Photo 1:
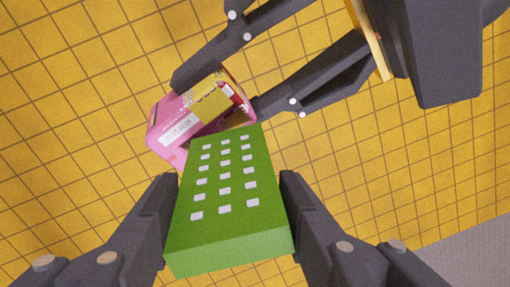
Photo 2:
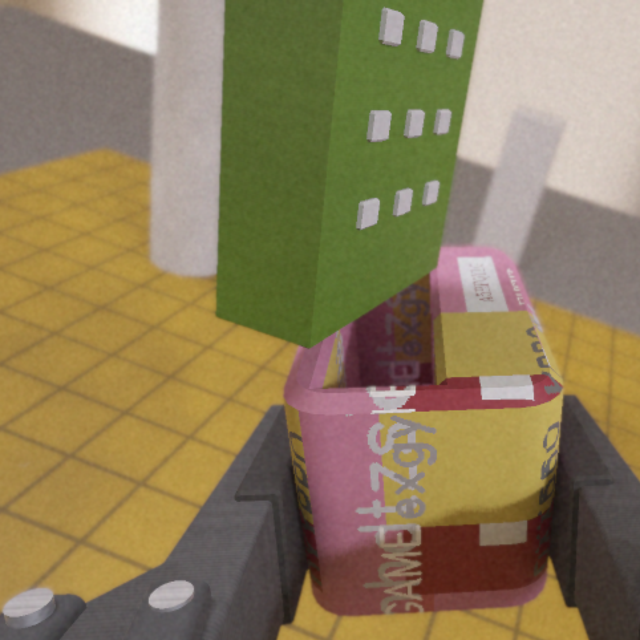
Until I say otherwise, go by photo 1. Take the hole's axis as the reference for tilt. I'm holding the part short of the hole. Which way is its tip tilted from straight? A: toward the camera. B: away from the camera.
B

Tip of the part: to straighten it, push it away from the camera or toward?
Toward

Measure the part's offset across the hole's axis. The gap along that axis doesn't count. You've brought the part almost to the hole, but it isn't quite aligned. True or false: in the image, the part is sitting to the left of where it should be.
False

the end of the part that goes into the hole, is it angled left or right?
right

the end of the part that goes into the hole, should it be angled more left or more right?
left

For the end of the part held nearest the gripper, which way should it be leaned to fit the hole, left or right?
right

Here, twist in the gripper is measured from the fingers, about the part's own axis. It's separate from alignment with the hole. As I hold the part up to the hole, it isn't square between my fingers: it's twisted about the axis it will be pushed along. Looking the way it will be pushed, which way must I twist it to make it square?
Clockwise

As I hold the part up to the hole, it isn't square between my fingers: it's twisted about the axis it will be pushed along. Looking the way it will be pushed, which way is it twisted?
Counterclockwise

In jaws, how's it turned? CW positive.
-15°

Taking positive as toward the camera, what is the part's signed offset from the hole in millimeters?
-2.3 mm

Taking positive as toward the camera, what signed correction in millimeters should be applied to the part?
+2.3 mm

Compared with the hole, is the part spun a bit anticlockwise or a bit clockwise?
clockwise

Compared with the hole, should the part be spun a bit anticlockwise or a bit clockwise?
anticlockwise

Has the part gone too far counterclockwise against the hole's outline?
No
